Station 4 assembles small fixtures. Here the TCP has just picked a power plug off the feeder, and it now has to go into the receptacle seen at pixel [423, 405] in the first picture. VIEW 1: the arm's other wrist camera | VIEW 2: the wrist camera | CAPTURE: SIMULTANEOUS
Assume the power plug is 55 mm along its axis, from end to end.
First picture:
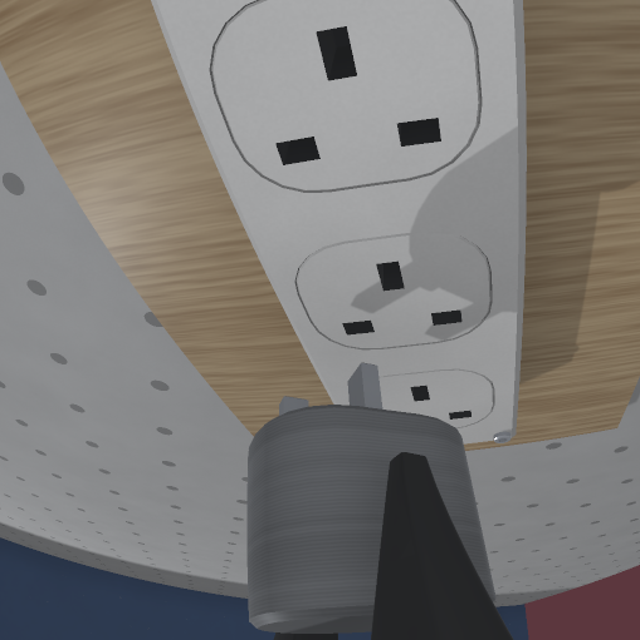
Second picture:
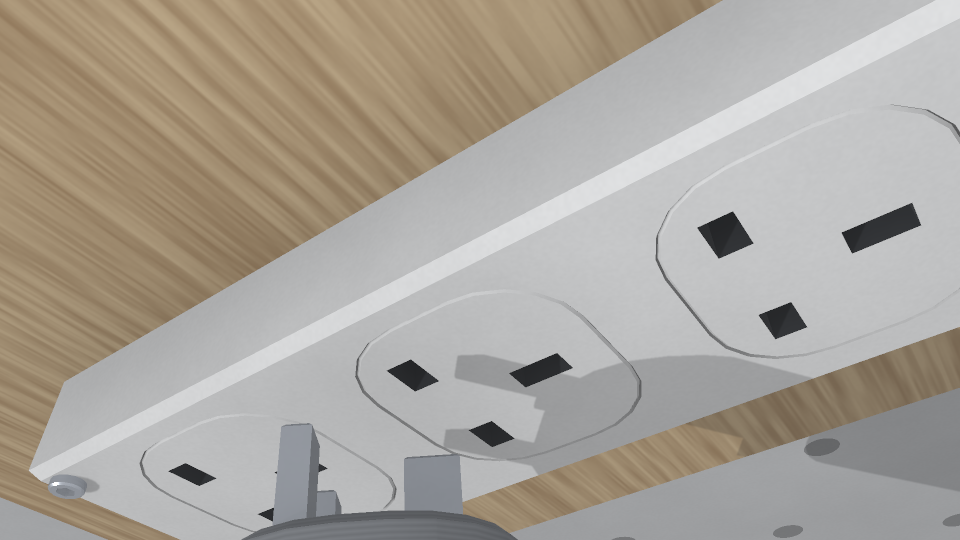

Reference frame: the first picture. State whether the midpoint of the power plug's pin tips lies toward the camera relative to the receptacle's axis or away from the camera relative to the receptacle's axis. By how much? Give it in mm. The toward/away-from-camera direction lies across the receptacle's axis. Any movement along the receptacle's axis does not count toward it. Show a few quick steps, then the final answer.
The first picture: tip at (350, 388), receptacle at (423, 405)
The second picture: tip at (380, 463), receptacle at (272, 482)
Let g be the gap along the axis, d the offset away from the first picture's camera, and s the offset to the right in the first picture
s ≈ -19.7 mm
In the first picture it looks -4.8 mm out along the axis: 0.88 g + 0.48 d + 0.03 s = -4.8
In the second picture it looks 14.7 mm across the axis (right is positive): -0.75 d + 0.66 s = 14.7
Solving: g = 15.4 mm, d = -36.9 mm
=> 36.9 mm toward

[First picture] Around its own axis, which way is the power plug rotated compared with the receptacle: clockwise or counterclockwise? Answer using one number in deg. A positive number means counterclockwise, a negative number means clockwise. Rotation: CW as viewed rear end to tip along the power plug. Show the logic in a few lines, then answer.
Across its tip, its midline runs from (292, 378) to (403, 396)
Matched to the receptacle, that would run from (293, 397) to (408, 377)
So it's rolled about 35° clockwise
=> -35

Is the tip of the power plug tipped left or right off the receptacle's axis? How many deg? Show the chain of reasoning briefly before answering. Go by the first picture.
Tip at (350, 388)
50 mm back along its center line: (371, 600)
If it were straight, that would be at (345, 602)
The difference has a component of 25.5 px right
At about 5.21 px/mm, that's 25.5 / 5.21 = 4.9 mm
Its rear end leans asin(4.9 / 50) = 6° that way, so its tip points left
=> 6° left
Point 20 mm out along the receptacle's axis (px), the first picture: (426, 463)
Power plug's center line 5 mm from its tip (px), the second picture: (380, 496)
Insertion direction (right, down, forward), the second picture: [-0.02, -0.74, 0.67]
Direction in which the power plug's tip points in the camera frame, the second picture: [-0.07, -0.79, 0.61]
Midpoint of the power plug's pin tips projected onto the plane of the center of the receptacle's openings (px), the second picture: (386, 376)
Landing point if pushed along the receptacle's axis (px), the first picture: (352, 336)

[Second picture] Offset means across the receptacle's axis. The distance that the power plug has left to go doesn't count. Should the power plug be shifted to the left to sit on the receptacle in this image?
Yes

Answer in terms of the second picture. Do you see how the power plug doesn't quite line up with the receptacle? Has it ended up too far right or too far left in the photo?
It's ended up too far right.
